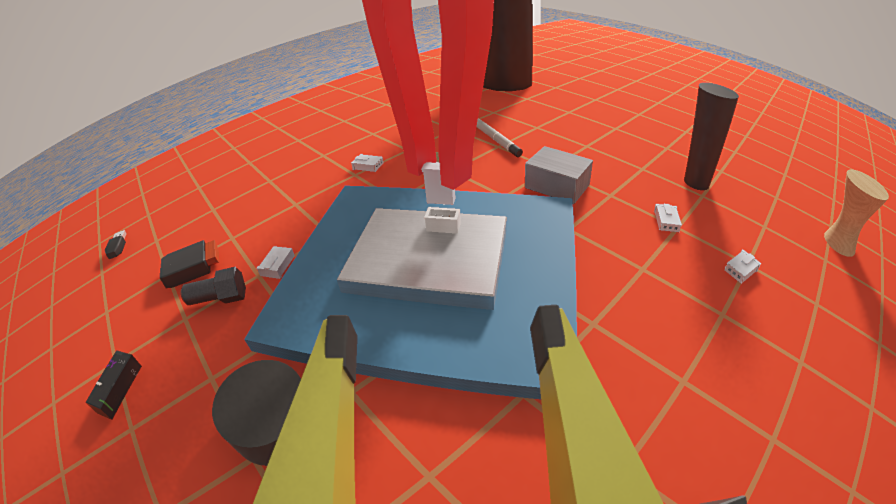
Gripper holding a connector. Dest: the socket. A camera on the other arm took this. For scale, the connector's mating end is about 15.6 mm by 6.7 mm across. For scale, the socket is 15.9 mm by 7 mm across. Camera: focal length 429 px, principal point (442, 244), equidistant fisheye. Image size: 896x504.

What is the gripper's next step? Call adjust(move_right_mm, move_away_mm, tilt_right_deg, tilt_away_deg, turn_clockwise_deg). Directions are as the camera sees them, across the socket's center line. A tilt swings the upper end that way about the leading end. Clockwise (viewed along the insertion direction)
adjust(0.0, -0.1, 0, 0, 0)
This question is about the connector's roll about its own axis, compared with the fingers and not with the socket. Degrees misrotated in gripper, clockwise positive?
-29°
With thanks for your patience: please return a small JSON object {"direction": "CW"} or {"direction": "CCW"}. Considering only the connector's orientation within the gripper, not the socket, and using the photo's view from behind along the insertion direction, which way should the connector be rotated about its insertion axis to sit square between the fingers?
{"direction": "CW"}
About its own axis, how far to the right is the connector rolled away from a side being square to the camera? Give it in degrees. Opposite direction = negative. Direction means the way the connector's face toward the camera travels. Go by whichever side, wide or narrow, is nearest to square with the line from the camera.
-15
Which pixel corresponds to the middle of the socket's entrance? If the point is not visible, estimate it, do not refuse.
(442, 213)
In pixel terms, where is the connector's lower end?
(441, 201)
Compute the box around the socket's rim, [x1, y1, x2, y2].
[427, 209, 456, 217]
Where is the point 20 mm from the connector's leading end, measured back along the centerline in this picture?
(438, 171)
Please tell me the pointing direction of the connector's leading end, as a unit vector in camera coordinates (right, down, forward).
[0.07, 0.77, 0.64]
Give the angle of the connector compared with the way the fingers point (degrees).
0 degrees
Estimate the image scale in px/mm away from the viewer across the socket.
1.0
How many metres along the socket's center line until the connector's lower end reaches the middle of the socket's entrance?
0.009 m
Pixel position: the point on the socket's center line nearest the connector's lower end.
(441, 201)
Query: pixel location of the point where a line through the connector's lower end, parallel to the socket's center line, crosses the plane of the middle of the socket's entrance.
(442, 213)
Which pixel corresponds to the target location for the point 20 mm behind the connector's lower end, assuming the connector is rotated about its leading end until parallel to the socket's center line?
(438, 171)
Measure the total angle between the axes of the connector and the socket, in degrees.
0 degrees
